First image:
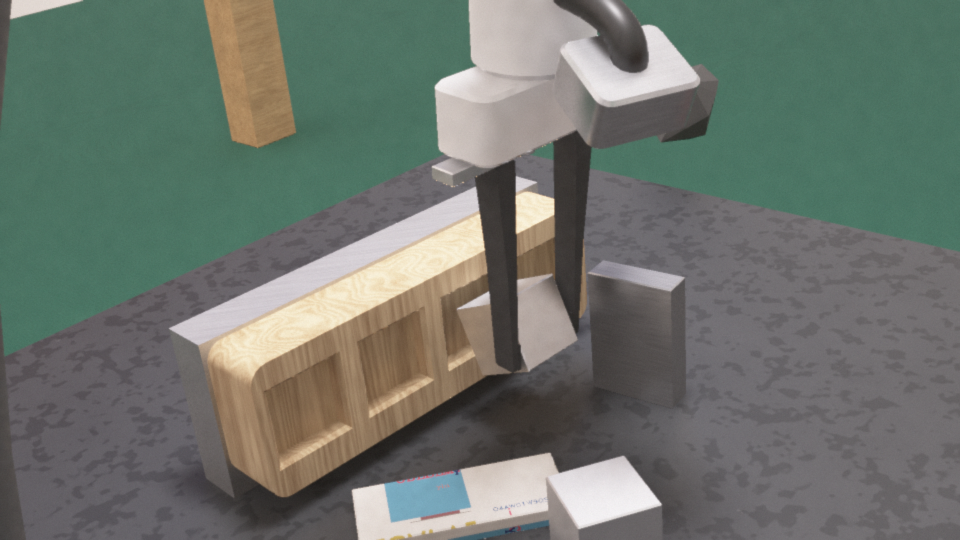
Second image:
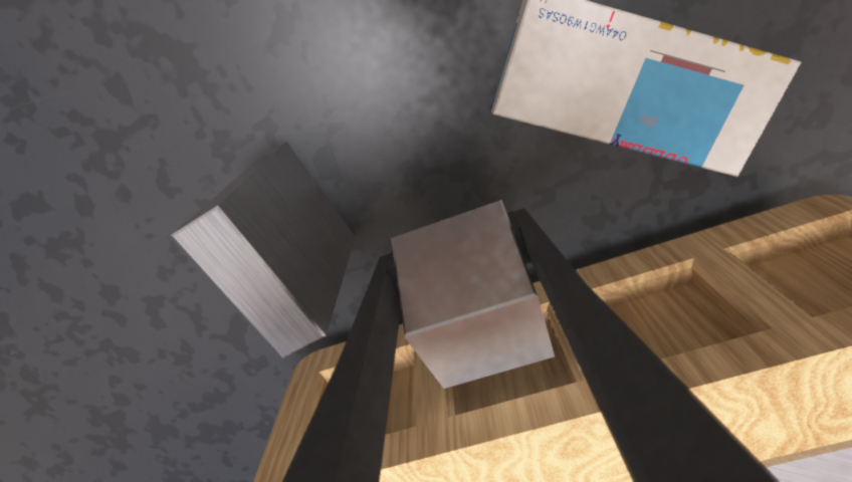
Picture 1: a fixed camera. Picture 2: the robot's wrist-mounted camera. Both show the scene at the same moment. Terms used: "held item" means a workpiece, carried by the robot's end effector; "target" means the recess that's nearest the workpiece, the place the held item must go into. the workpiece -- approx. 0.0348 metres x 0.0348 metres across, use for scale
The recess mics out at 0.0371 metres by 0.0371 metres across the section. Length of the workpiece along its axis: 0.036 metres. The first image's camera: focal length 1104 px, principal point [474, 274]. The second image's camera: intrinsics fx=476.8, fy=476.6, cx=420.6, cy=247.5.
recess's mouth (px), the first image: [474, 318]
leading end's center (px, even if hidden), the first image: [493, 328]
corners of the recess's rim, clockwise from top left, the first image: [443, 299], [497, 270], [503, 335], [451, 366]
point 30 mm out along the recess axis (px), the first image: [518, 336]
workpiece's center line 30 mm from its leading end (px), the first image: [533, 322]
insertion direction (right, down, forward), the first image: [-0.70, -0.26, 0.67]
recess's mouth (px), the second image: [503, 354]
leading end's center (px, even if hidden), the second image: [485, 325]
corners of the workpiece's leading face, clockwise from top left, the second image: [429, 299], [520, 270], [552, 356], [446, 386]
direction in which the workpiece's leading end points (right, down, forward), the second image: [0.32, 0.59, 0.74]
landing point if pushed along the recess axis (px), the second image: [495, 350]
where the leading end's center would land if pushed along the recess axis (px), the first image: [478, 321]
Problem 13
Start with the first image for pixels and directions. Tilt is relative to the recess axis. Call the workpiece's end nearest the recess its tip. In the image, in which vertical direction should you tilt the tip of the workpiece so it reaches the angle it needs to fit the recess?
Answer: Up
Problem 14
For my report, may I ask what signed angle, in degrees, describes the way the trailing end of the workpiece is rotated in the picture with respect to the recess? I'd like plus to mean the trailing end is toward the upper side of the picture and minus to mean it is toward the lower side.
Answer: +18°
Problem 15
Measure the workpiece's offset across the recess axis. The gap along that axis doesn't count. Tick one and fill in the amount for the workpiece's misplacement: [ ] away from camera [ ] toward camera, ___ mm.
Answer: Away from camera, 4 mm
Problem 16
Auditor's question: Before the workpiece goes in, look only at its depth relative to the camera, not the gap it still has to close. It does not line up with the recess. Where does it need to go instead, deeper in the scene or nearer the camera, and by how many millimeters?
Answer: Nearer the camera, 4 mm
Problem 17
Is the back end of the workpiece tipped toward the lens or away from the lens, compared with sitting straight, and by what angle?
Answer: Toward the lens, 15°
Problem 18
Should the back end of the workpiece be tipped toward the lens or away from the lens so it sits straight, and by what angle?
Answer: Away from the lens, 15°
